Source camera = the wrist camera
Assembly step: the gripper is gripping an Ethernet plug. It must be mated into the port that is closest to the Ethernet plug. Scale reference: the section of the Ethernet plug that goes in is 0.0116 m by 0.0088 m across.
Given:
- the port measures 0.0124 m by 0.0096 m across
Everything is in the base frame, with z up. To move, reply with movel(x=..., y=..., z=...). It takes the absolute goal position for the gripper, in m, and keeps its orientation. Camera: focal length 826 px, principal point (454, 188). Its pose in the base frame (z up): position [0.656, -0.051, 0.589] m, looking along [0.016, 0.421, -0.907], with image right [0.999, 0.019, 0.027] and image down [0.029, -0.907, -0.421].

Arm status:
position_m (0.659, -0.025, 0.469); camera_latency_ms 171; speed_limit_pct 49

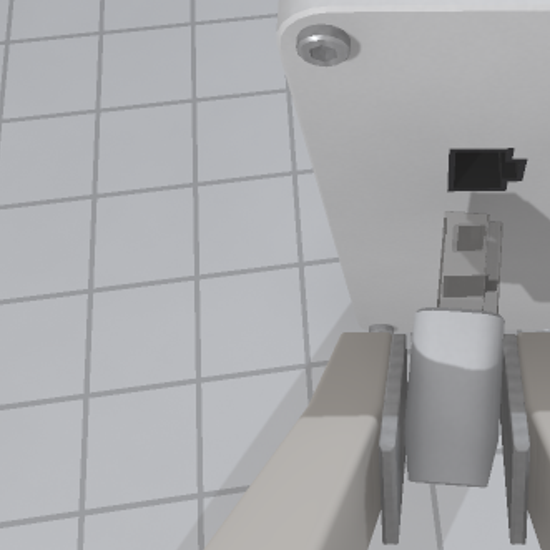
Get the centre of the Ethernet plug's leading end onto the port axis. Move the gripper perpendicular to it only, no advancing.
movel(x=0.661, y=-0.025, z=0.476)

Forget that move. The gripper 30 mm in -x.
movel(x=0.629, y=-0.025, z=0.469)

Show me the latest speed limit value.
49%
